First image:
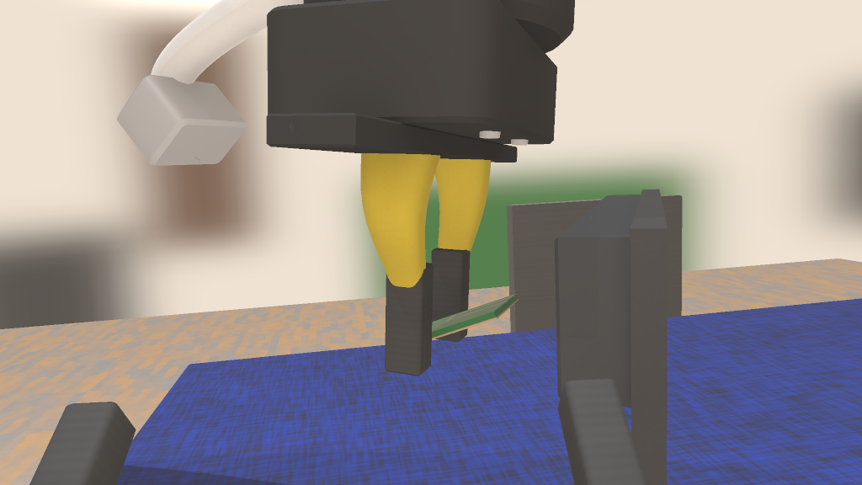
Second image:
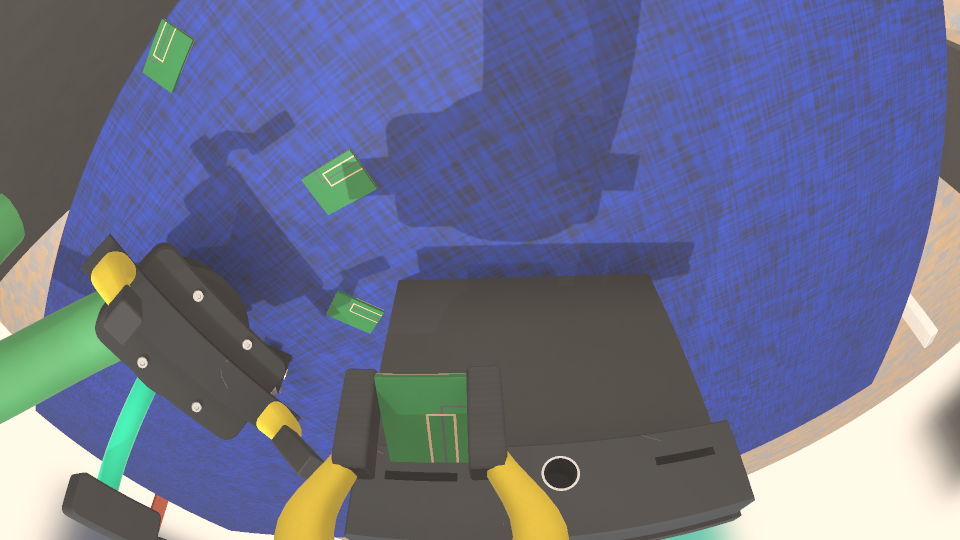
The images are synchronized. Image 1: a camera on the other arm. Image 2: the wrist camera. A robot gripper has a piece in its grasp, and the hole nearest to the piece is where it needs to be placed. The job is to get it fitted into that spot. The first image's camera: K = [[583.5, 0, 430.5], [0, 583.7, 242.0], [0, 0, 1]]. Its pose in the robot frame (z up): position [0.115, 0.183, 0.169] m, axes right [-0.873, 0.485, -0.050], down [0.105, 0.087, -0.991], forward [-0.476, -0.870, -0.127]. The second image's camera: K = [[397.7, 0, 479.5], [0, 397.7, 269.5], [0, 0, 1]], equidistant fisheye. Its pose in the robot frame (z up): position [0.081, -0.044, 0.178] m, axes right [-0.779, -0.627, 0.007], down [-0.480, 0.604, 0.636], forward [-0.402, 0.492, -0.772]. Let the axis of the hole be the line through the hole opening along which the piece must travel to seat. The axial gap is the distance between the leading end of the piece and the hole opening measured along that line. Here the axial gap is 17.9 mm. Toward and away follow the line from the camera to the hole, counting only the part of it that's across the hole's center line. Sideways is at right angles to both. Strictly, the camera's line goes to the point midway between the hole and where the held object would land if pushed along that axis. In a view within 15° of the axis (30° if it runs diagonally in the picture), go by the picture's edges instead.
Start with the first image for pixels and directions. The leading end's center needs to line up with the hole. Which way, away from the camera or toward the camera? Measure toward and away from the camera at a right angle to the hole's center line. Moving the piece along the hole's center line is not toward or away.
toward
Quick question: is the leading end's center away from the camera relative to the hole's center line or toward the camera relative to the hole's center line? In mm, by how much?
away, 5.2 mm
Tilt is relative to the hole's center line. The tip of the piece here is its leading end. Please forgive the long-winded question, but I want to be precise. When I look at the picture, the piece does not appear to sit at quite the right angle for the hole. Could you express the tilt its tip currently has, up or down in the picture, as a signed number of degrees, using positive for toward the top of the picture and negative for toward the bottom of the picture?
+19°
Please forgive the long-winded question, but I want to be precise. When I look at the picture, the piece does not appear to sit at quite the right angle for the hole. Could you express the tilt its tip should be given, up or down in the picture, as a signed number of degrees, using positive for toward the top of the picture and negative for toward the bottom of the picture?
-19°
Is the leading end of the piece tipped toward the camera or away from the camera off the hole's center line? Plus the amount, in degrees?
toward, 6 degrees
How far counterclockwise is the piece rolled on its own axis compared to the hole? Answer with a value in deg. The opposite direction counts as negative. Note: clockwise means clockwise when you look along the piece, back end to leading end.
2
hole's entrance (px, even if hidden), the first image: [570, 317]
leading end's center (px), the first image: [507, 305]
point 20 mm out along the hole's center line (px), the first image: [495, 314]
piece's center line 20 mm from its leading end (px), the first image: [445, 325]
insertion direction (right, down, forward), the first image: [0.93, 0.00, -0.36]
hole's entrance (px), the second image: [420, 476]
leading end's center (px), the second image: [430, 460]
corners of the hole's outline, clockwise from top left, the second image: [385, 470], [457, 472], [457, 481], [384, 479]
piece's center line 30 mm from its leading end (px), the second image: [420, 381]
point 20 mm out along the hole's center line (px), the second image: [410, 453]
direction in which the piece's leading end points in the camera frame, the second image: [0.01, 0.94, 0.33]
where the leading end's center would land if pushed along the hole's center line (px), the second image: [436, 480]
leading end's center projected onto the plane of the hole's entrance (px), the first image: [573, 307]
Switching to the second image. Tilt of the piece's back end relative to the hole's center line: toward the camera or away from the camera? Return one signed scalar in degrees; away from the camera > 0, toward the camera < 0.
18
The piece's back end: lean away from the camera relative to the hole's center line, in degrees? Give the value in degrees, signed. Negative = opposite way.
18
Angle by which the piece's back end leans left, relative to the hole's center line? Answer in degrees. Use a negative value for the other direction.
-8
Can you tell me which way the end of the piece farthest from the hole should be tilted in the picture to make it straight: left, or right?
Left
